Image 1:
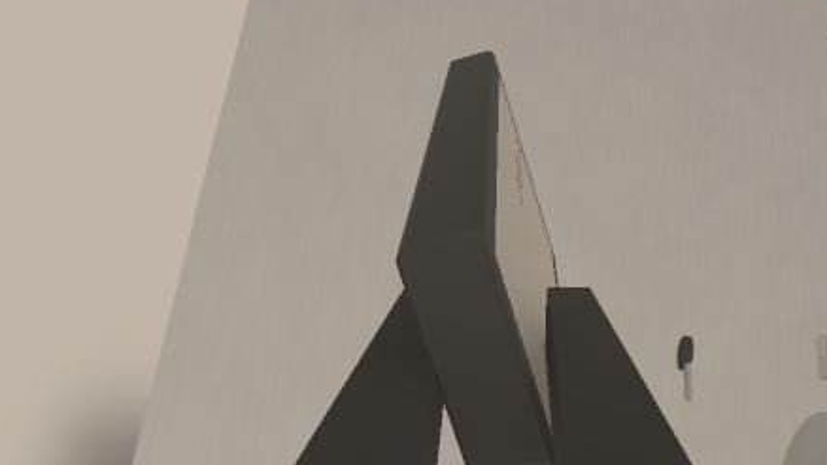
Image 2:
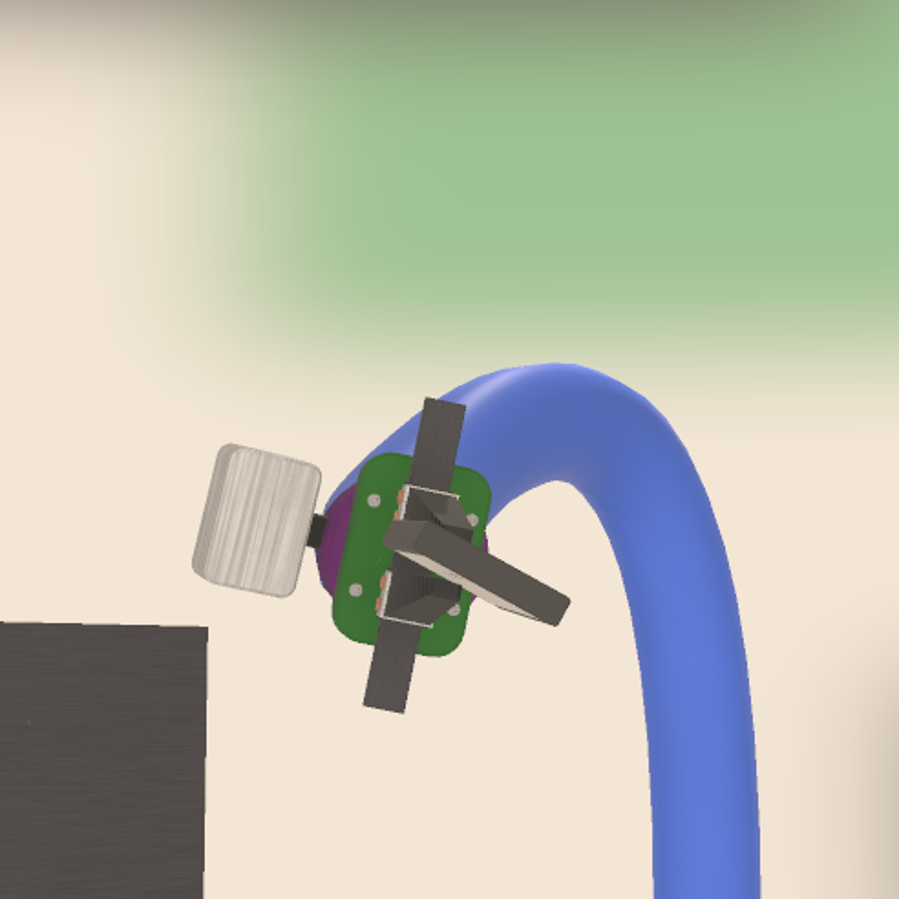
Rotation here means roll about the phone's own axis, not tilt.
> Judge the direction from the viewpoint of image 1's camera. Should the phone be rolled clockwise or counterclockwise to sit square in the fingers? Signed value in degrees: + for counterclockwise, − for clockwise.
-17
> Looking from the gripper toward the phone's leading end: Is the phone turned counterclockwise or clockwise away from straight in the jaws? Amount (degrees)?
counterclockwise, 17°
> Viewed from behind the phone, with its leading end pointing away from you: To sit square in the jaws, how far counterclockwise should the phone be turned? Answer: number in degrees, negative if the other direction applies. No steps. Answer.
-17
